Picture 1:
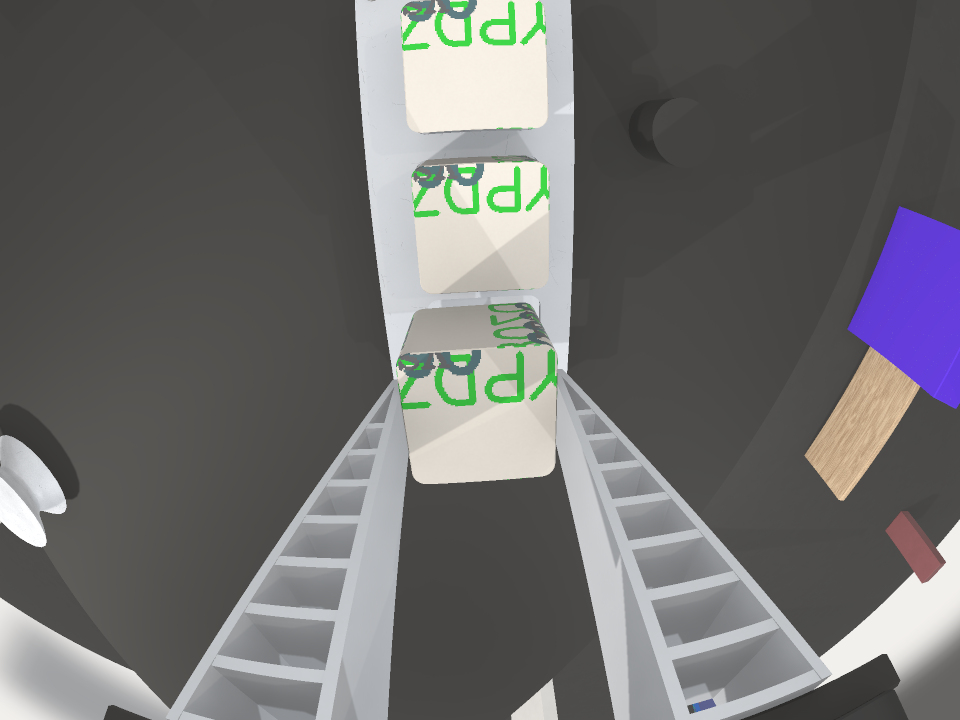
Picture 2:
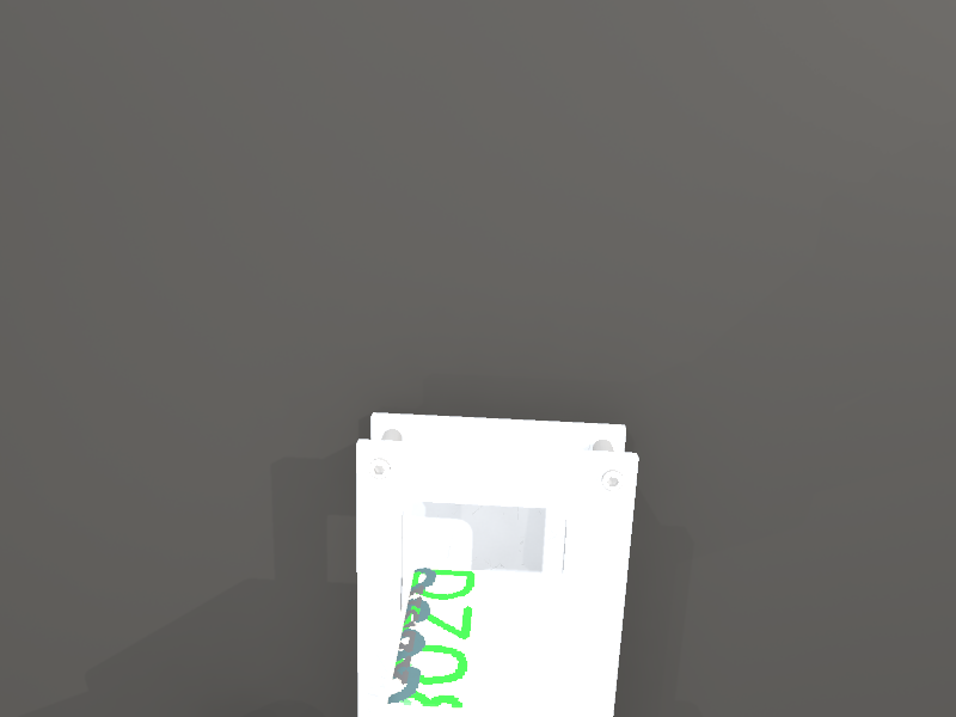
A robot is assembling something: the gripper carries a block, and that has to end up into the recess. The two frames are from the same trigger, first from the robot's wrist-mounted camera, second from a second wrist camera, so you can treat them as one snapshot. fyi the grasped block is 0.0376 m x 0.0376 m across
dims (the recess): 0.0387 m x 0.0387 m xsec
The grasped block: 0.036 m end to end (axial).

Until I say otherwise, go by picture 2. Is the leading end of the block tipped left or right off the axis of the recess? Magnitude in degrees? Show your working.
Leading end at (494, 641)
10 mm back along its center line: (493, 676)
If it were straight, that would be at (493, 672)
The difference has a component of 0.1 px left
At about 4.88 px/mm, that's 0.1 / 4.88 = 0.0 mm
Its tail end leans asin(0.0 / 10) = 0° that way
So: 0°

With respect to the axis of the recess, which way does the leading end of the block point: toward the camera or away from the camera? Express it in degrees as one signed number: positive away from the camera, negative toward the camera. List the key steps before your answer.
Leading end at (494, 641)
10 mm back along its center line: (493, 676)
If it were straight, that would be at (493, 672)
The difference has a component of 4.6 px away from the camera
At about 4.18 px/mm, that's 4.6 / 4.18 = 1.1 mm
Its tail end leans asin(1.1 / 10) = 6° that way, so its leading end points toward the camera
So: -6

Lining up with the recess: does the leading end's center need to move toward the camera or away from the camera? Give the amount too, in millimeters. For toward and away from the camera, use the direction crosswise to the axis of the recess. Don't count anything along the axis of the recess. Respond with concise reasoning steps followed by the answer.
Picture 2: leading end at (494, 641), recess at (481, 579)
Picture 1: leading end at (476, 362), recess at (485, 348)
Let g be the gap along the axis, d the offset away from picture 2's camera, and s the offset to the right in picture 2
s ≈ 3.7 mm
In picture 2 it looks 12.9 mm out along the axis: 0.52 g + 0.85 d - 0.02 s = 12.9
In picture 1 it looks 4.1 mm out along the axis: 0.46 g - 0.88 d - 0.06 s = 4.1
Solving: g = 17.8 mm, d = 4.4 mm
So: Toward, 4.4 mm

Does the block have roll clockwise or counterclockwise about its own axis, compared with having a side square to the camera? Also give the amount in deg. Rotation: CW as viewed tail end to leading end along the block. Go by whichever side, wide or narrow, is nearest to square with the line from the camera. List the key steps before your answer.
Across its leading end, its midline runs from (408, 637) to (581, 646)
Square to the camera, that would run from (408, 637) to (581, 646)
So it's rolled about 0°
So: 0°

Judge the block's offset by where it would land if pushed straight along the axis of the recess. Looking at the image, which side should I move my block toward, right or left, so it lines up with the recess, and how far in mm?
Left, 3.7 mm

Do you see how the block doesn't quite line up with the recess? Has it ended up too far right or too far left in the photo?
It's ended up too far right.
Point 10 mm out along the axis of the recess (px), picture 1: (487, 362)
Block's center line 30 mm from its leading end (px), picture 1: (479, 408)
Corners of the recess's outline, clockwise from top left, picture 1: (426, 300), (540, 294), (538, 391), (436, 397)
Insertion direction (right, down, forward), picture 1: [-0.04, -0.49, 0.87]
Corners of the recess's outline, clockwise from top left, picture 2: (401, 500), (568, 509), (557, 653), (400, 644)
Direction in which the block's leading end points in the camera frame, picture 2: [0.05, -0.36, 0.93]
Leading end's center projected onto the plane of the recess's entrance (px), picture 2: (495, 596)
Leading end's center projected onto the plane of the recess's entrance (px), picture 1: (474, 337)
